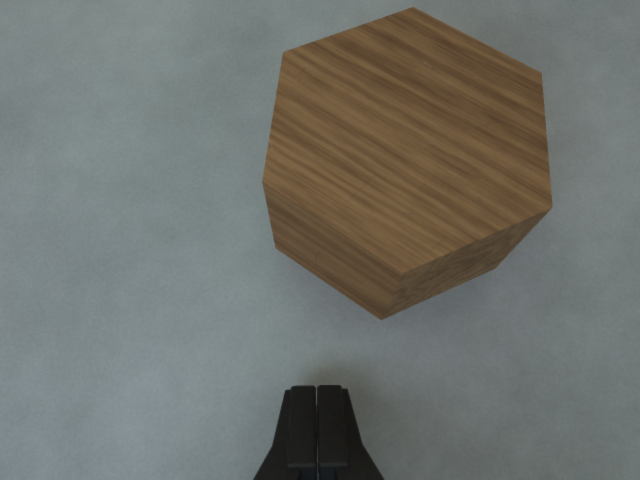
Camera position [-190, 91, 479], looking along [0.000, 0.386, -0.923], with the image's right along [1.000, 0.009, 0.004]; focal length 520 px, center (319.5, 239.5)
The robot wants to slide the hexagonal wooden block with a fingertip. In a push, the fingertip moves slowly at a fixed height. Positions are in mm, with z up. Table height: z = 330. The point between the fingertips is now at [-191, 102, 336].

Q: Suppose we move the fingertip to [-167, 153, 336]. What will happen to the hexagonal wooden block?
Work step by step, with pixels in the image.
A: The push goes from [316, 413] to [398, 236].
In the image, it goes mostly up.
The center of mass is at [396, 168]. Projected to the push's height, it's at [390, 192].
The push's line passes right of the center of mass.
Pushing up, right of the center of mass, turns it counterclockwise.
Answer: It slides, and turns counterclockwise by about 20° (seen from above).

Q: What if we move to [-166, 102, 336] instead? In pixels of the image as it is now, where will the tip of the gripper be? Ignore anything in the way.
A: [411, 414]

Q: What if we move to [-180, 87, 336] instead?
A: [360, 476]

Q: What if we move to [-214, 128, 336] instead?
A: [236, 315]
